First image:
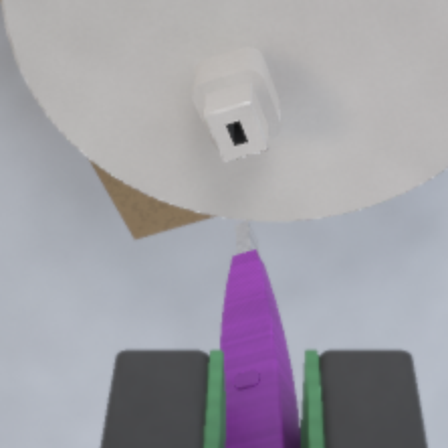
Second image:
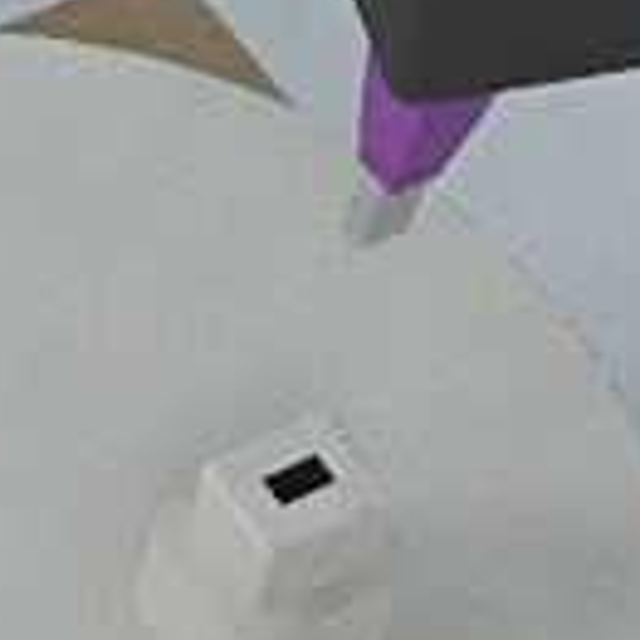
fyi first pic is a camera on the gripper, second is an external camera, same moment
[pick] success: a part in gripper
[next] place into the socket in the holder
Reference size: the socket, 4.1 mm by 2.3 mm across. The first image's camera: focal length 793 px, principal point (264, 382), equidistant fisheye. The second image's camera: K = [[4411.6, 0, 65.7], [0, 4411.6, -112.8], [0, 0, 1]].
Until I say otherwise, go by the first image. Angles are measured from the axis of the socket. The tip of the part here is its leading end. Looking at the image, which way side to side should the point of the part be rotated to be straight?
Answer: Right
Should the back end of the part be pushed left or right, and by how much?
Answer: Left, 3°
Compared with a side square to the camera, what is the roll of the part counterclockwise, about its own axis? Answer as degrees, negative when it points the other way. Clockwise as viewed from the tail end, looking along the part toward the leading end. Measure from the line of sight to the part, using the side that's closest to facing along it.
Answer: 17
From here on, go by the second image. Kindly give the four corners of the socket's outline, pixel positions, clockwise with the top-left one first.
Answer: (260, 479), (315, 452), (337, 480), (282, 507)
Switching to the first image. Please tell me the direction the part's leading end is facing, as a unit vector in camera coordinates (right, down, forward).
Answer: [-0.07, -0.83, 0.55]
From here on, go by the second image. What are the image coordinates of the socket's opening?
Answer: (299, 480)
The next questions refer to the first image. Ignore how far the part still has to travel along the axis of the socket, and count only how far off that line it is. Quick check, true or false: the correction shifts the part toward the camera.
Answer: True
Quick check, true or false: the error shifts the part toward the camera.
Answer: False
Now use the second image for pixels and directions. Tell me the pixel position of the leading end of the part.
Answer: (373, 231)
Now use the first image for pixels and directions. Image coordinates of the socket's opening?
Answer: (237, 133)
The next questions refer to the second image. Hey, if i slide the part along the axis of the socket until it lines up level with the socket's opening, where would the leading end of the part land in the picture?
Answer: (308, 460)
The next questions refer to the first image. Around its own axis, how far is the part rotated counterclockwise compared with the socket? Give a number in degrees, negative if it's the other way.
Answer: 2
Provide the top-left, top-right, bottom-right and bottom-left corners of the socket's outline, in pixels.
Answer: (225, 124), (239, 120), (248, 142), (234, 146)
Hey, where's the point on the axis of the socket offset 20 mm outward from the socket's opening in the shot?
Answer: (236, 216)
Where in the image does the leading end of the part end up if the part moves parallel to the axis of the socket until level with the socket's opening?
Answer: (245, 139)
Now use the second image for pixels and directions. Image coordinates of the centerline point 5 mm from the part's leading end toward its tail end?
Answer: (396, 170)
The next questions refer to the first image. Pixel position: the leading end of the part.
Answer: (246, 231)
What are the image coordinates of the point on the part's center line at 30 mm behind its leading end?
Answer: (262, 434)
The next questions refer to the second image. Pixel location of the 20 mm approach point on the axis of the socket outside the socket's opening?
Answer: (357, 271)
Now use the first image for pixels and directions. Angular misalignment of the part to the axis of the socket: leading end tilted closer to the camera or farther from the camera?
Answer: closer
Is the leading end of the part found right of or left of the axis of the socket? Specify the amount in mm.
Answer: right, 1.3 mm
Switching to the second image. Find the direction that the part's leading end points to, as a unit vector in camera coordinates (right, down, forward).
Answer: [-0.21, 0.72, 0.66]
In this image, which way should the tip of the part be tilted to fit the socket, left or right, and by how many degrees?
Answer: Right, 4 degrees
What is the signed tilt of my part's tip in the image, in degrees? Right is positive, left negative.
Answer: -4°
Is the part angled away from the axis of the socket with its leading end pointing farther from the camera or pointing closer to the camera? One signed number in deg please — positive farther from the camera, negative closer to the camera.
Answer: -5
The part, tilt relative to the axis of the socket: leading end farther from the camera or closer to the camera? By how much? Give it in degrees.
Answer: closer, 5 degrees
